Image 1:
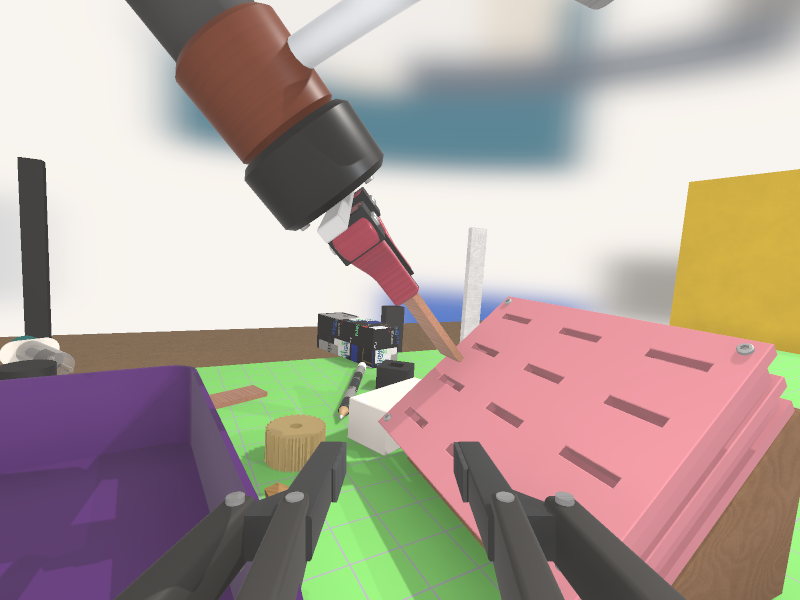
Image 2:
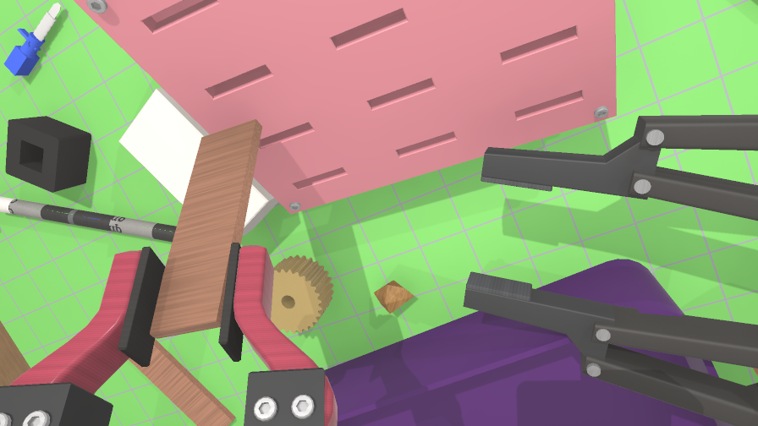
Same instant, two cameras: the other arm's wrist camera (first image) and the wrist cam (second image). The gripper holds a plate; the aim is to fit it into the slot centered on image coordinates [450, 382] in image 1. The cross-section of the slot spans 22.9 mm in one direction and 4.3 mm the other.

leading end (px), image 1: [452, 356]
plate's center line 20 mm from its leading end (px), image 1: [433, 330]
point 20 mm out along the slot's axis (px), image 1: [431, 356]
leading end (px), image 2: [231, 131]
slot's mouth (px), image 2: [283, 136]
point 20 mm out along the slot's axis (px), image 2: [279, 178]
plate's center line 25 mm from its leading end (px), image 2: [218, 188]
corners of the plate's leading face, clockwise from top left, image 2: [201, 136], [256, 118], [262, 126], [209, 143]
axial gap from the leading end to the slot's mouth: 3.7 mm
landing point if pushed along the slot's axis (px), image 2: [233, 124]
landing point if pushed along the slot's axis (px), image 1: [455, 360]
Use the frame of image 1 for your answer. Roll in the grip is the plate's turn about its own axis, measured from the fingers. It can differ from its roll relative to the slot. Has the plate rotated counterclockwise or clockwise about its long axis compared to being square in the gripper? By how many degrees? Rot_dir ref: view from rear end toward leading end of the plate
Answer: 23.0° counterclockwise
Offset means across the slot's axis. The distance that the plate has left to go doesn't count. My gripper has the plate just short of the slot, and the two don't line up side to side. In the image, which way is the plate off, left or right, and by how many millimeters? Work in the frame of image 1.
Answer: Right, 9.4 mm
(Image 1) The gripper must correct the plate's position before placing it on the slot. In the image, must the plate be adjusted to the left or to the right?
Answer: To the left
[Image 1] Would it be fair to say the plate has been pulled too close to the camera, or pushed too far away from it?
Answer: pushed
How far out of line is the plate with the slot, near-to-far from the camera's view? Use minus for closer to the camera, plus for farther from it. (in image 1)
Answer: +15.4 mm
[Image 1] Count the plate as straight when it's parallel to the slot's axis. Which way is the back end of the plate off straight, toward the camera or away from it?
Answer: Away from the camera, by 2.5°.
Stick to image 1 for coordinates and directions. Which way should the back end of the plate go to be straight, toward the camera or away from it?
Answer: Toward the camera, by 2.5°.
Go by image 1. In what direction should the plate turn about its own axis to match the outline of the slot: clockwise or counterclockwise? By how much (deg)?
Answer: 0.4° counterclockwise
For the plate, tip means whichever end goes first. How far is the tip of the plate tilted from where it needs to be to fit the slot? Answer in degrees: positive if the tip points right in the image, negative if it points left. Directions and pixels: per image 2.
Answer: +2.3°
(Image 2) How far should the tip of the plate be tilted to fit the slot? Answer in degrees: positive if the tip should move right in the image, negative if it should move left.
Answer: -2.3°
